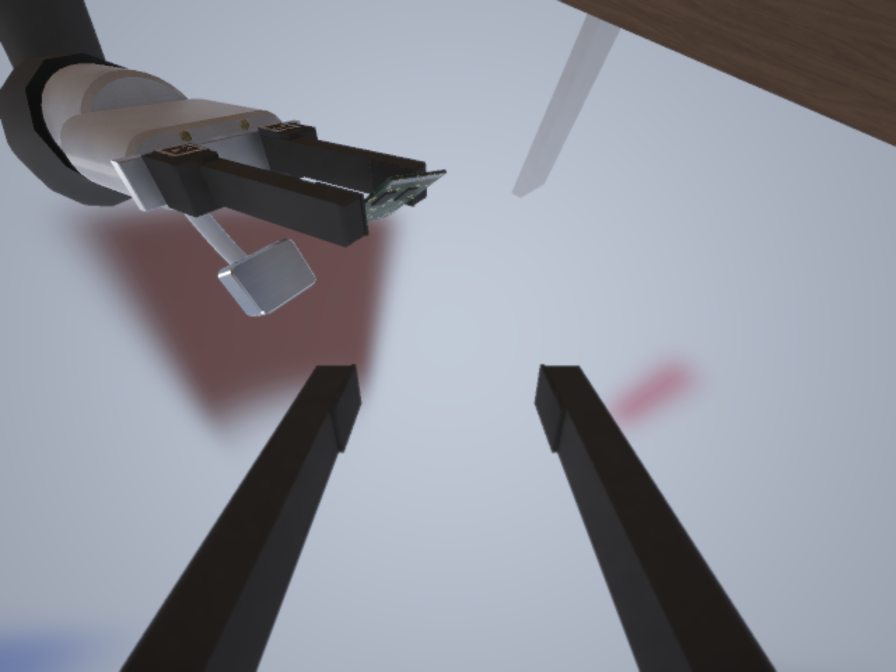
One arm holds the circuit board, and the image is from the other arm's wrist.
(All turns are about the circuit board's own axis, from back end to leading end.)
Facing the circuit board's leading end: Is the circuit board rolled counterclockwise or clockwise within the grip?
Clockwise

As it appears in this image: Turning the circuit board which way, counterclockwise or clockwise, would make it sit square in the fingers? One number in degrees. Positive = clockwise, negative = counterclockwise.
-11.2
